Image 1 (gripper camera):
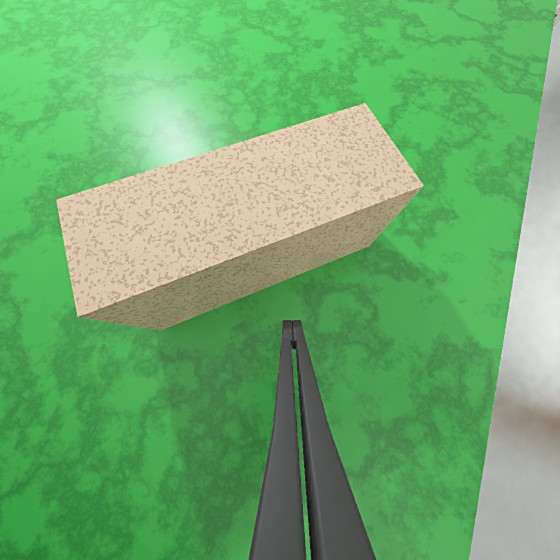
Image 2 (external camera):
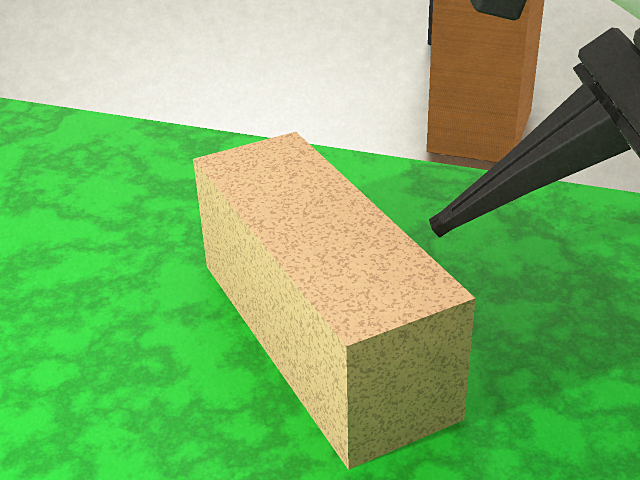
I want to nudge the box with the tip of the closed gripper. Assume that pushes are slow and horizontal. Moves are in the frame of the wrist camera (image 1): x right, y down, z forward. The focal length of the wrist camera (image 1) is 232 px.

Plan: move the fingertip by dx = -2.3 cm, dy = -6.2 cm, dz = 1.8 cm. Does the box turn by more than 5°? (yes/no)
no

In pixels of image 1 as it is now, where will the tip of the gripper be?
(256, 229)

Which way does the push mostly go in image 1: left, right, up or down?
up
